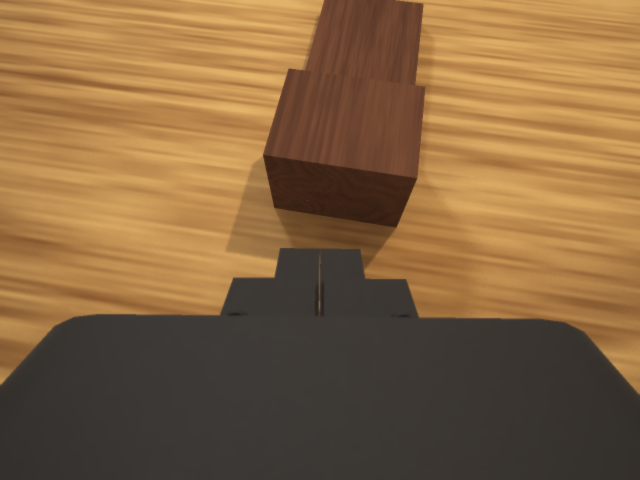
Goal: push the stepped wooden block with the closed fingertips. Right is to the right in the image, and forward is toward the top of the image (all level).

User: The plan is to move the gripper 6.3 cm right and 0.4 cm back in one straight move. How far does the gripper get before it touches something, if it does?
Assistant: All the way

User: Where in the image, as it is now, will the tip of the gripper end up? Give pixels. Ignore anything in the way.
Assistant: (508, 278)

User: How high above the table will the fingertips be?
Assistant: 2.7 cm

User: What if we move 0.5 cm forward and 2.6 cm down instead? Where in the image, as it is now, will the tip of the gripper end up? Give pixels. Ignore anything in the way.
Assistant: (319, 277)

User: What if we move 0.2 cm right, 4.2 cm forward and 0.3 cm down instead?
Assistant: (324, 170)
